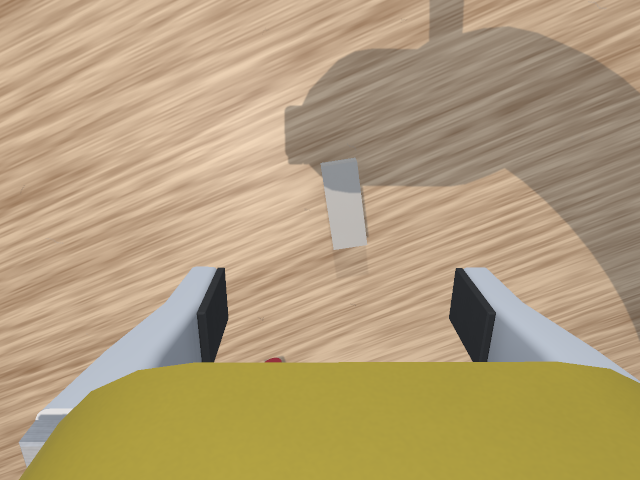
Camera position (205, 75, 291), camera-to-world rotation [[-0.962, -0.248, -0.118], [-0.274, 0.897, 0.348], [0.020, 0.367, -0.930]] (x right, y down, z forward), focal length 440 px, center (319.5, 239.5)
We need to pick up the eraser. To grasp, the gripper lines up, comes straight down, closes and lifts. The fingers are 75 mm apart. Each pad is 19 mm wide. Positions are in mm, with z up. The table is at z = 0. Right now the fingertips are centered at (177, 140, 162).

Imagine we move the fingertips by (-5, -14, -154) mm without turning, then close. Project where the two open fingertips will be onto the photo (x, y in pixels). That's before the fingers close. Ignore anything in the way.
(280, 161) and (396, 162)

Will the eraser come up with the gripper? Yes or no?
Yes

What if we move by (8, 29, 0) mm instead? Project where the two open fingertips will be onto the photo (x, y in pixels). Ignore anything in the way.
(188, 358) and (400, 358)

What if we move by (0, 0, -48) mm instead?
(246, 239) and (418, 240)

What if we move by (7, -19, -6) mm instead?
(220, 229) and (448, 229)

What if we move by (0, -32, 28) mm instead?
(233, 238) and (532, 239)

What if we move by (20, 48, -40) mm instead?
(178, 331) and (345, 330)

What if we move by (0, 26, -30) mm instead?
(227, 311) and (406, 311)

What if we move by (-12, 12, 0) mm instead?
(255, 331) and (471, 331)
